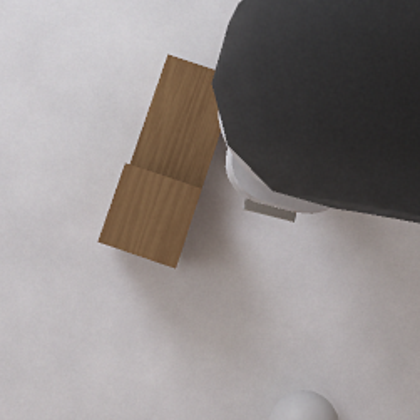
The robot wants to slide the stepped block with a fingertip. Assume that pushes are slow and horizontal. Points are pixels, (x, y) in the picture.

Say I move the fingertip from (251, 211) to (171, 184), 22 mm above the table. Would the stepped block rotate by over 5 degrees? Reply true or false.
false
